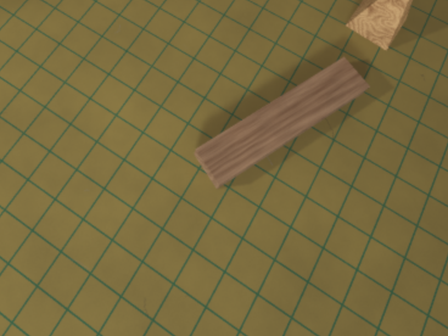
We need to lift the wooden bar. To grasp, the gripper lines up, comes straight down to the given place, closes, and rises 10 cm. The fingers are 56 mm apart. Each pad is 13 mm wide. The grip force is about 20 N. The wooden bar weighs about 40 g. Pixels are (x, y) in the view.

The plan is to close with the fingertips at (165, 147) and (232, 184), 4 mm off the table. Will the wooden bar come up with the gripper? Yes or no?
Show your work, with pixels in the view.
Way in: clear.
The fingers overlap it by 11 mm from their tips.
They meet a corner or a slope.
That's too steep for friction to hold.
Answer: No
